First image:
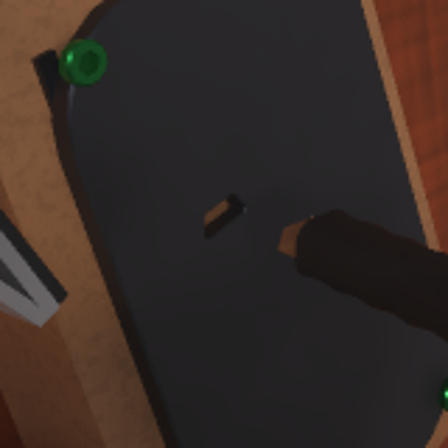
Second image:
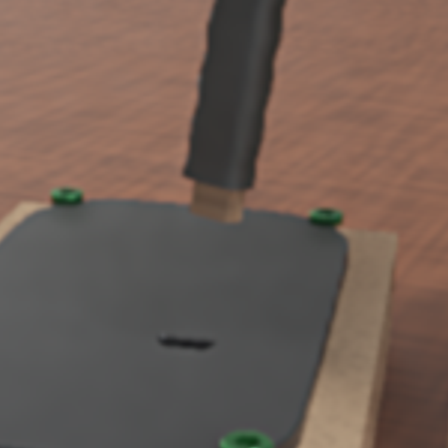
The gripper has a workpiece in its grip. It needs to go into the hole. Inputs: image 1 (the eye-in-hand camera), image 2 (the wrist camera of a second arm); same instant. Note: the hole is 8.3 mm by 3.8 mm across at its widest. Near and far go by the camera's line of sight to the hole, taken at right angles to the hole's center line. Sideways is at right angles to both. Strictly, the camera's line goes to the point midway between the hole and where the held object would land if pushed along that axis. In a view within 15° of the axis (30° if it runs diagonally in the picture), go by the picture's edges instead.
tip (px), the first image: [298, 232]
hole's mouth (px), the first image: [224, 214]
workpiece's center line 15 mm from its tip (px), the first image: [370, 263]
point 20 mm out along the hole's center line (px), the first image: [318, 232]
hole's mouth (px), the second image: [185, 342]
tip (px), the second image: [211, 216]
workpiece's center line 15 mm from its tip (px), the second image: [230, 111]
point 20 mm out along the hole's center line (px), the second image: [189, 211]
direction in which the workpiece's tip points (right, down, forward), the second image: [-0.16, 0.96, 0.22]
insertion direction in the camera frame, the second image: [-0.01, 0.96, 0.28]
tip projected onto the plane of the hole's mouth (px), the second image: [207, 351]
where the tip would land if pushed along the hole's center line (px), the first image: [202, 214]
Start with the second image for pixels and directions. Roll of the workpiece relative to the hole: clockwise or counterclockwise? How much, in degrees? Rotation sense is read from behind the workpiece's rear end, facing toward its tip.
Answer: 16 deg clockwise
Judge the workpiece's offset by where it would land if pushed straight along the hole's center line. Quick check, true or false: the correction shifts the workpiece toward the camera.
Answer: False
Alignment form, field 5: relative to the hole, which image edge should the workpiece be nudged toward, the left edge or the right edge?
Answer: Left edge
